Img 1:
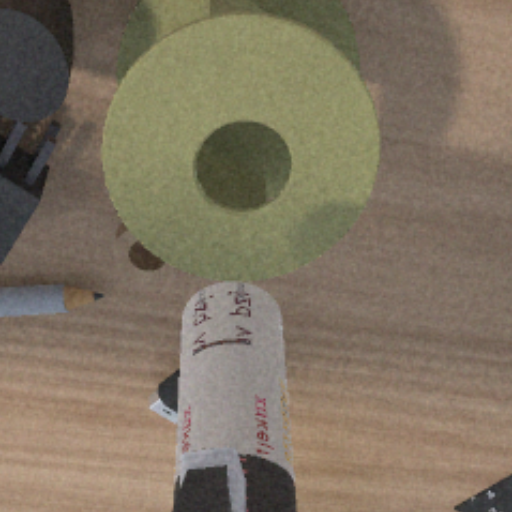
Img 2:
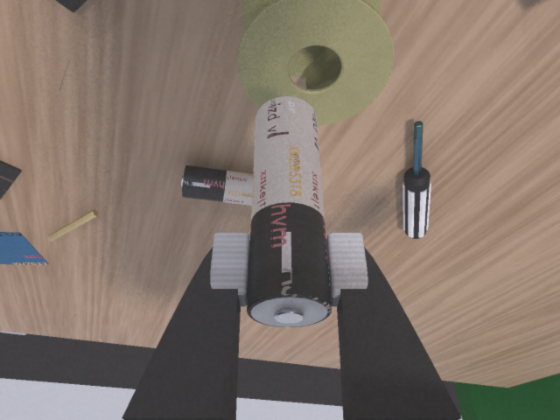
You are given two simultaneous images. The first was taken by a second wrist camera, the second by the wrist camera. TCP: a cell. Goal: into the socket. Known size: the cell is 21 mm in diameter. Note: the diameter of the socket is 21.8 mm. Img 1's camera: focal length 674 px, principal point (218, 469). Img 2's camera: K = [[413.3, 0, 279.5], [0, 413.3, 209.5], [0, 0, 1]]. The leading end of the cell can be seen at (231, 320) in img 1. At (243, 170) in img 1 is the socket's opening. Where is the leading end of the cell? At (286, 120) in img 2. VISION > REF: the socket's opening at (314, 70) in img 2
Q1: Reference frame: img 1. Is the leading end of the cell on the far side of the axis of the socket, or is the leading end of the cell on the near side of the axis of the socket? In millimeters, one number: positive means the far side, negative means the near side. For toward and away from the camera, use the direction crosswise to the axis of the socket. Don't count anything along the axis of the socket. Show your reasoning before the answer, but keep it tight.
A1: Img 1: leading end at (231, 320), socket at (243, 170)
Img 2: leading end at (286, 120), socket at (314, 70)
Let g be the gap along the axis, d the offset away from img 1's camera, and s the offset to the right in img 1
s ≈ -3.6 mm
In img 1 it looks 28.8 mm out along the axis: 0.5 g + 0.86 d + 0.02 s = 28.8
In img 2 it looks 15.0 mm out along the axis: 0.58 g - 0.23 d + 0.78 s = 15.0
Solving: g = 35.8 mm, d = 12.8 mm
So: 12.8
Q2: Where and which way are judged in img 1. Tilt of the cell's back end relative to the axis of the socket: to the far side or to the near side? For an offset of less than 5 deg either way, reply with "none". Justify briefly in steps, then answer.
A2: If it were straight, the cell would be seen about 42° from end-on
It's seen about 42° from end-on
Its back end leans 42 - 42 = 0°
So: none
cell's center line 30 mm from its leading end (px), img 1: (233, 430)
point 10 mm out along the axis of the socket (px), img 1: (244, 196)
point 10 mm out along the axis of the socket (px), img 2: (316, 86)
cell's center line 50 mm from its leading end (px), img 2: (288, 243)
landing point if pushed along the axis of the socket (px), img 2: (285, 59)
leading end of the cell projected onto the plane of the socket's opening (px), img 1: (230, 221)
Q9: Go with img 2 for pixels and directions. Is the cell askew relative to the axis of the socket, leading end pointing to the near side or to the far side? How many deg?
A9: 0 deg
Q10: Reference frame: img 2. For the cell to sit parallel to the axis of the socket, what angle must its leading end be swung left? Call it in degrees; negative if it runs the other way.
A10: 0
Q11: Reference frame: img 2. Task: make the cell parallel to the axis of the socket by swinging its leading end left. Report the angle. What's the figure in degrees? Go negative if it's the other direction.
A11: 0
